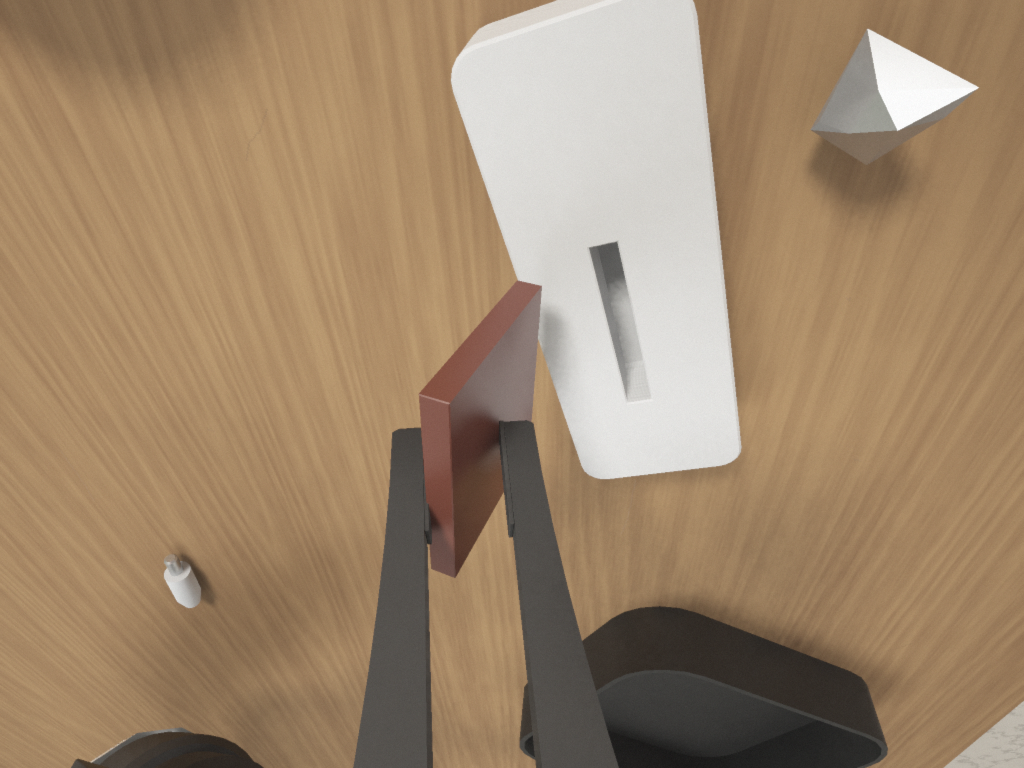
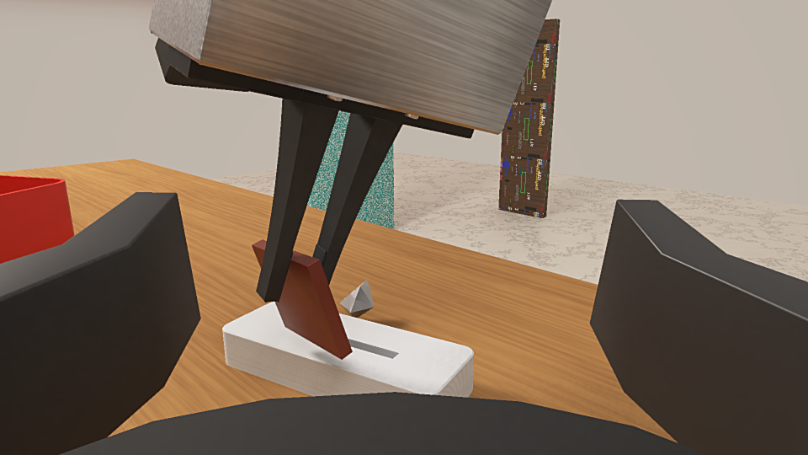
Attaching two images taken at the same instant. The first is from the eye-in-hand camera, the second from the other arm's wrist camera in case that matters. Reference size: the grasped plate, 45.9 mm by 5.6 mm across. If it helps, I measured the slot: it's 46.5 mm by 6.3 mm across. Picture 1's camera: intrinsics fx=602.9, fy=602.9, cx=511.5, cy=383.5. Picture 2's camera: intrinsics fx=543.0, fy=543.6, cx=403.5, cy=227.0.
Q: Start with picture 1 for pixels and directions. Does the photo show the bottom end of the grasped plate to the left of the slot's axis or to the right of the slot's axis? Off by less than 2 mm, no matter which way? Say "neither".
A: left

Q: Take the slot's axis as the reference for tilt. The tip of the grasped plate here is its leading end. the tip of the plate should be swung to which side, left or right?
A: left

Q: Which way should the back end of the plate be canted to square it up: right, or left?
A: It should be canted right.

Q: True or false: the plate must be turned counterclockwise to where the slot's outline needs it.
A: True

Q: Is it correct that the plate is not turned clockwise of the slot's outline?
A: No

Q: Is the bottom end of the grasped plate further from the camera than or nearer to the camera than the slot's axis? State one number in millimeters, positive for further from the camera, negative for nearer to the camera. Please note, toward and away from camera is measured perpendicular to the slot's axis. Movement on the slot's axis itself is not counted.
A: 4

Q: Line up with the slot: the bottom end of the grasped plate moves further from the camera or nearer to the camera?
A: nearer

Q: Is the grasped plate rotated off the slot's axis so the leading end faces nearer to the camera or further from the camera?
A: further

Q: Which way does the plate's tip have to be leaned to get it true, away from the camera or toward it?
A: Toward

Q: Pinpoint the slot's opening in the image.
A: (623, 331)

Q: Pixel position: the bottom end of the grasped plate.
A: (524, 370)

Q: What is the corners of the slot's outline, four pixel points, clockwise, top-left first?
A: (588, 248), (617, 242), (651, 400), (627, 403)

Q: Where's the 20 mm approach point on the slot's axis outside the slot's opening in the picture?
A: (626, 385)

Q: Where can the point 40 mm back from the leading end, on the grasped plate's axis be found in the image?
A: (445, 487)

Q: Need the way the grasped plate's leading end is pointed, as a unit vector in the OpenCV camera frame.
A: [0.38, -0.55, 0.74]

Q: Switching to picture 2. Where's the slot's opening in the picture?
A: (353, 343)

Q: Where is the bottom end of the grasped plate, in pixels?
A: (316, 338)

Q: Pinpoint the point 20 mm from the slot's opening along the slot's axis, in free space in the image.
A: (351, 303)

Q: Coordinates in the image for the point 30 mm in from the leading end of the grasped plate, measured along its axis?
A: (293, 279)

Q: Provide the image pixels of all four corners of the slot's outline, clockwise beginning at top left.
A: (309, 334), (318, 329), (399, 352), (392, 358)

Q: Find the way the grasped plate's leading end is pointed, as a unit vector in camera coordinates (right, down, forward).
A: [0.25, 0.89, 0.39]

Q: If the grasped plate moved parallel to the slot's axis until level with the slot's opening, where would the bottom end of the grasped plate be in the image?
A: (317, 363)

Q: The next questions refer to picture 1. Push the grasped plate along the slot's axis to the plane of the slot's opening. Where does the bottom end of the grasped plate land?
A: (528, 340)

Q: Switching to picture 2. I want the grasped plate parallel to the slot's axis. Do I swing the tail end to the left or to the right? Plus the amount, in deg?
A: right, 15°

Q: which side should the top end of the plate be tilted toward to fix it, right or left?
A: right
